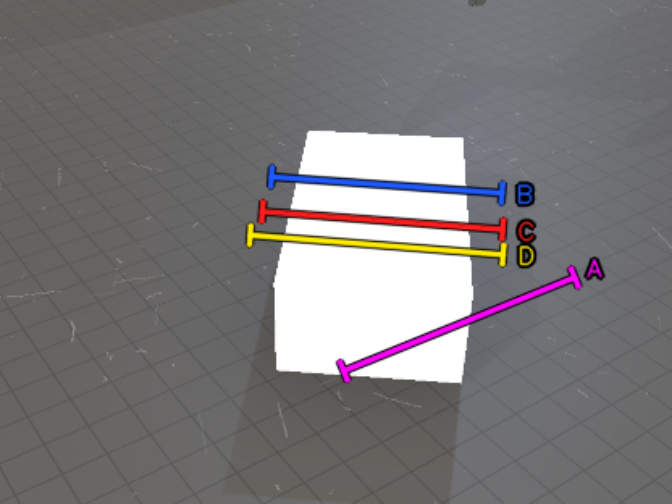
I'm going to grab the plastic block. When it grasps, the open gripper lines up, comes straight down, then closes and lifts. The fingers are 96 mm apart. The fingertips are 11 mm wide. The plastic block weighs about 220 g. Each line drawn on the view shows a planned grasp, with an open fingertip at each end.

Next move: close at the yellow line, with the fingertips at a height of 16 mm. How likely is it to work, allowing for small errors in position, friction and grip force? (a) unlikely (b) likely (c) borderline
b
